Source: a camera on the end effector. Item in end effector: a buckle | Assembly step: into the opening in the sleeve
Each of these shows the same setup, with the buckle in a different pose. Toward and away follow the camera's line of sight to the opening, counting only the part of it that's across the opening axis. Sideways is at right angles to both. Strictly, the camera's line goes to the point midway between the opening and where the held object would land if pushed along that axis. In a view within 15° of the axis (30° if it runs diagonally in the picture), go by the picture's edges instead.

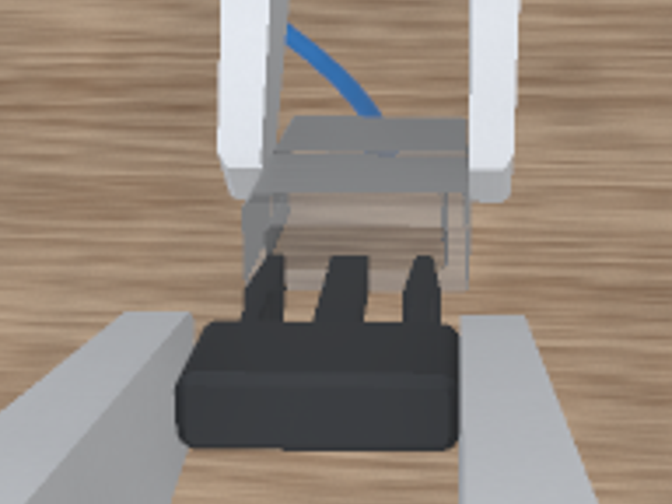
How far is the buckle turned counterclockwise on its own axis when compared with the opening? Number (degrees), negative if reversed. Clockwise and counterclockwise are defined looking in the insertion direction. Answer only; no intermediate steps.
0
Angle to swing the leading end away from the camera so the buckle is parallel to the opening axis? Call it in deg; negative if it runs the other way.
0
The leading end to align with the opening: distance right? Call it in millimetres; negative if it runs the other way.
0.0
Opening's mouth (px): (356, 248)
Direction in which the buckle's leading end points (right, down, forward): [0.00, -0.31, 0.95]
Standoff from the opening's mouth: 10.6 mm

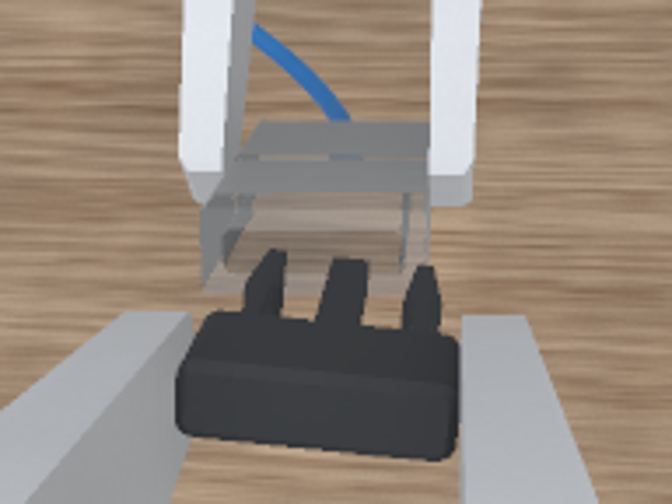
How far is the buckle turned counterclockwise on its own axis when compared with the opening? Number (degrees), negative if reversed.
-6
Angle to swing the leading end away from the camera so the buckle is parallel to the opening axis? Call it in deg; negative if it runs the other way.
-1
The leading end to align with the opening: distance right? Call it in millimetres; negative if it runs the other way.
-5.2
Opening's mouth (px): (313, 252)
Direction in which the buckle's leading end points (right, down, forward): [0.00, -0.30, 0.96]
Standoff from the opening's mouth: 11.4 mm

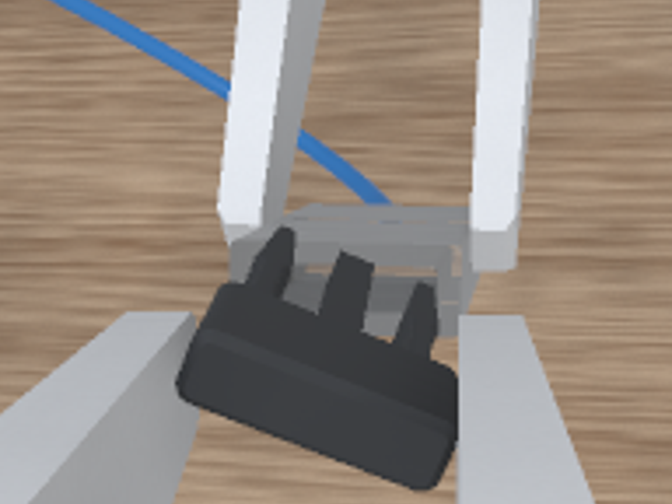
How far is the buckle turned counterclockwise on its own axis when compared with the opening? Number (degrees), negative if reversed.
-23
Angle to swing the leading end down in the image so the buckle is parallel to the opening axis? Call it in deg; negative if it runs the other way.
10
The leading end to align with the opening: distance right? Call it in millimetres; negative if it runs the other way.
-1.5
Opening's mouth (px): (344, 288)
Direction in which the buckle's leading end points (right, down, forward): [0.00, -0.31, 0.95]
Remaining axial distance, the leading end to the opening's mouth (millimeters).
Unclear from nearly end-on: about 0 to 9 mm. A look from the side would settle it.

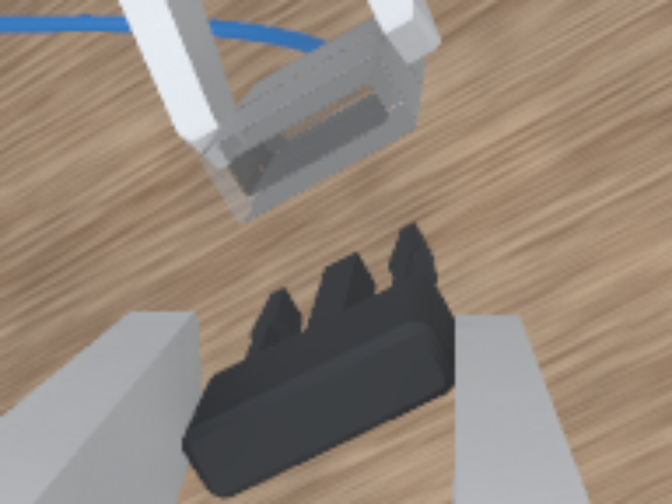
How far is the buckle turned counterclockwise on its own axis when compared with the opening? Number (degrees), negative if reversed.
-2
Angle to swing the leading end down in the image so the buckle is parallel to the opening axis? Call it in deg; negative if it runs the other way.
0
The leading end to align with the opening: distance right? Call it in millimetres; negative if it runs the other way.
-7.9
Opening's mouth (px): (307, 141)
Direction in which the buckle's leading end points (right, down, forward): [0.00, -0.30, 0.95]
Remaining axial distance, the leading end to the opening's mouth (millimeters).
Unclear from nearly end-on: about 12 to 33 mm. A look from the side would settle it.

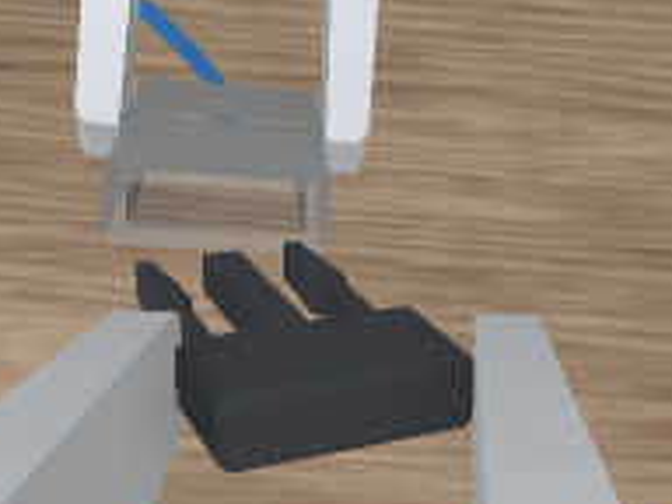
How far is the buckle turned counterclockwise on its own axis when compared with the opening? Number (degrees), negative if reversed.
6
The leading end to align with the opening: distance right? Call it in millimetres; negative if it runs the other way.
-1.1
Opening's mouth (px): (217, 208)
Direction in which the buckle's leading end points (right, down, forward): [-0.43, -0.32, 0.84]
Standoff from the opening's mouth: 19.6 mm

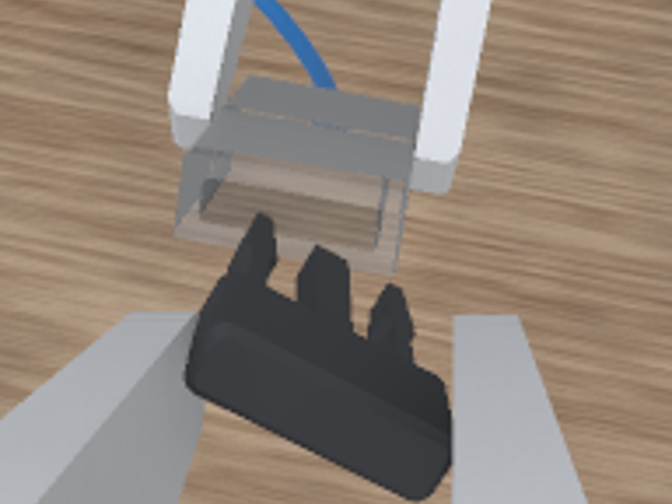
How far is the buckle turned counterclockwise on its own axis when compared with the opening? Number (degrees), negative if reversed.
-21
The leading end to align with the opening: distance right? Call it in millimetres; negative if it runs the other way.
-5.9
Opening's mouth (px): (290, 215)
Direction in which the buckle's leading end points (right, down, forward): [-0.09, -0.33, 0.94]
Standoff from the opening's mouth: 12.4 mm

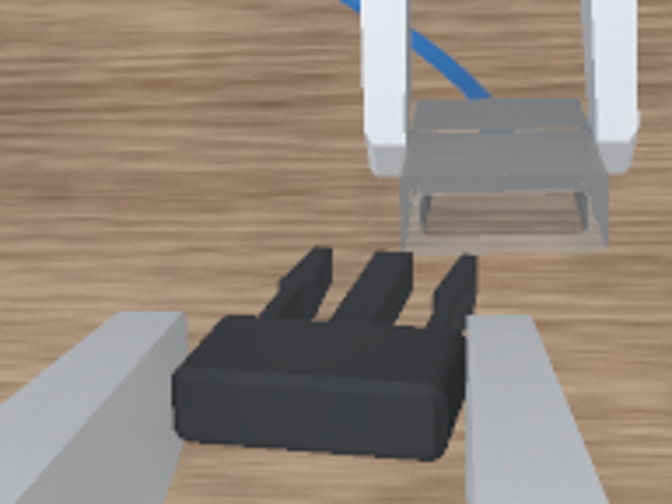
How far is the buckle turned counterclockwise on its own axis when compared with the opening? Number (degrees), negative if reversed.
-2
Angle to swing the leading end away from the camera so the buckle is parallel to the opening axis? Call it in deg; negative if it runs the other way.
2
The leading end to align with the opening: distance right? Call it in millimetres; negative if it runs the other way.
13.7
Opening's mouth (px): (504, 214)
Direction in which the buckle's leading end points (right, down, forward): [0.16, -0.32, 0.93]
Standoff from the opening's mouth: 28.1 mm

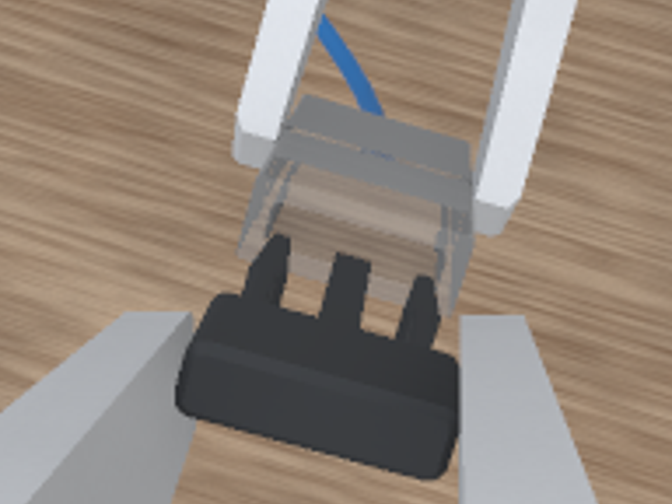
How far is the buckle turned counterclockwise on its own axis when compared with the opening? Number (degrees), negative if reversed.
0
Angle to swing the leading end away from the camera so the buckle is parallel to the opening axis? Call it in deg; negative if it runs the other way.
0
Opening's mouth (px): (355, 247)
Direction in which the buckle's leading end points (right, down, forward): [0.00, -0.31, 0.95]
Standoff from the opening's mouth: 11.1 mm
